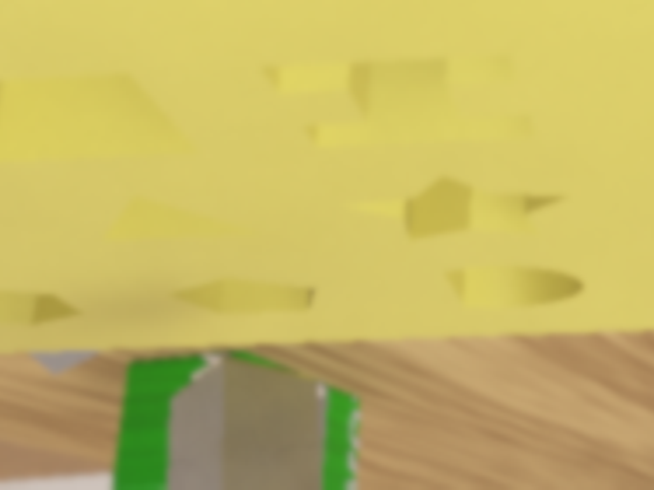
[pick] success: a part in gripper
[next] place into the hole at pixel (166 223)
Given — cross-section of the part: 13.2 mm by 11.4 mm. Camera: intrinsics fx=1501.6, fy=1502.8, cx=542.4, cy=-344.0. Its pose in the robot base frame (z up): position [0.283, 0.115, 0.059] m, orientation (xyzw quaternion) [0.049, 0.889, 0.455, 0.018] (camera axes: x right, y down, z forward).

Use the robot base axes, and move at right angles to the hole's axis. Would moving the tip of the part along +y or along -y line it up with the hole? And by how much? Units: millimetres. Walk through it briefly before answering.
Move right ≈ -7.4 mm, along [-0.95, 0.31, 0.00]
Move farther from the camera ≈ -18.2 mm, along [0.31, 0.95, 0.00]
y: -7.4 × 0.31 + -18.2 × 0.95 = -19.6 mm
Answer: 19.6 mm -y
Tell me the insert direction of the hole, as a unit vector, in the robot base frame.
[0.00, 0.00, -1.00]
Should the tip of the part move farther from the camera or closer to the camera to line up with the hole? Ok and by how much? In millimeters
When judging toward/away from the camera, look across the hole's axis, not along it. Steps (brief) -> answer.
Tip at x=238, y=373, hole at x=166, y=223
Gap along the axis ≈ 7.7 mm
Pushed straight in, it lands at x=247, y=282
Its miss has a component of 55.2 px farther from the camera
Scale that way ≈ 3.03 px/mm
Offset = 55.2 / 3.03 = 18.2 mm
Answer: 18.2 mm closer
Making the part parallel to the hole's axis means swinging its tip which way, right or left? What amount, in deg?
5° right
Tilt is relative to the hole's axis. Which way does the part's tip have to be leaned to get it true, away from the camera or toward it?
Toward
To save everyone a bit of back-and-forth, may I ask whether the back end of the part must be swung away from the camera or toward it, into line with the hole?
Away
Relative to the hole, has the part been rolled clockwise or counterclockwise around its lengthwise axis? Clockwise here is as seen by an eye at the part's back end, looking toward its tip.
Clockwise
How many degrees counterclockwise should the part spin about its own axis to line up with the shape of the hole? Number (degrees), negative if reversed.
6
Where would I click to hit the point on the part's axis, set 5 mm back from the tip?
x=237, y=435
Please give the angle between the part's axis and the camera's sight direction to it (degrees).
77
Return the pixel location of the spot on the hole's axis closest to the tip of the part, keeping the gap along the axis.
x=153, y=325
